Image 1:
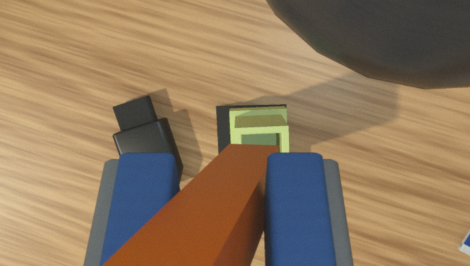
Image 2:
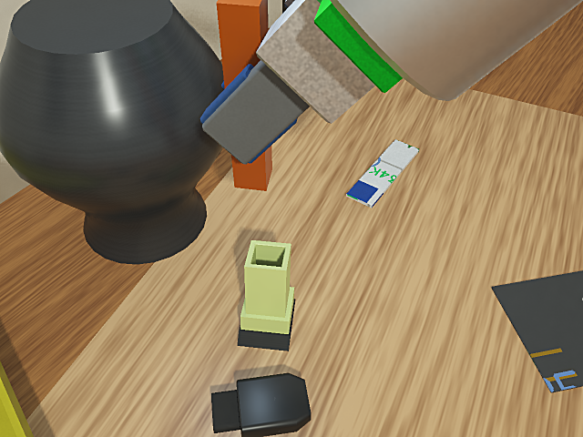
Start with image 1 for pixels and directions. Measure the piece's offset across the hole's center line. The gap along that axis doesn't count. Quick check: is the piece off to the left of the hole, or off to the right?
It's off to the left.
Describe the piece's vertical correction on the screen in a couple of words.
Move it down
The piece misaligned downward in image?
No
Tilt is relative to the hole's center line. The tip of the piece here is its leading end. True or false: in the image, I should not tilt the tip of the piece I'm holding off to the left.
False
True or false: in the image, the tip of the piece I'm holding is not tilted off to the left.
True
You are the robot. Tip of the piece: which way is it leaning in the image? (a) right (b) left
a
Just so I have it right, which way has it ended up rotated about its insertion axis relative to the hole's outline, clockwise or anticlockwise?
Clockwise
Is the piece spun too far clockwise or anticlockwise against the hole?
clockwise
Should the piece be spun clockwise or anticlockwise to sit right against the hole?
anticlockwise
